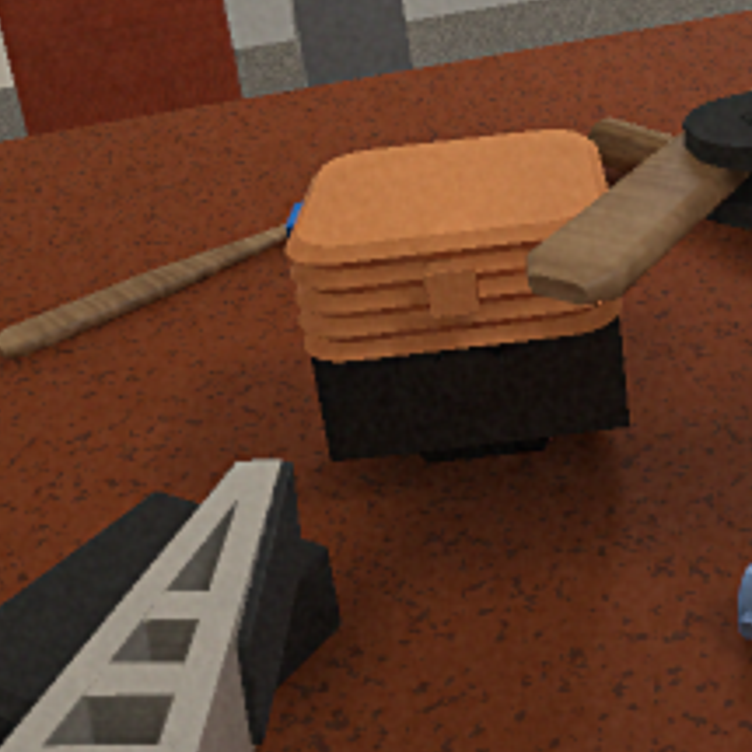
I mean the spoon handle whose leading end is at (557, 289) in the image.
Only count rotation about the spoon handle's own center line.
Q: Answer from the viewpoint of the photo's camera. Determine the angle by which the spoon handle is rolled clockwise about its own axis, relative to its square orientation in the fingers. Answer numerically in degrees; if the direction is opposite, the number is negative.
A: 4

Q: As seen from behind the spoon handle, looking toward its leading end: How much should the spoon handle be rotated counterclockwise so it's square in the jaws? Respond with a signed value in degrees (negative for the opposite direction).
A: -4

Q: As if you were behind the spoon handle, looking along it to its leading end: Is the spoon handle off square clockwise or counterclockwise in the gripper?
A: counterclockwise
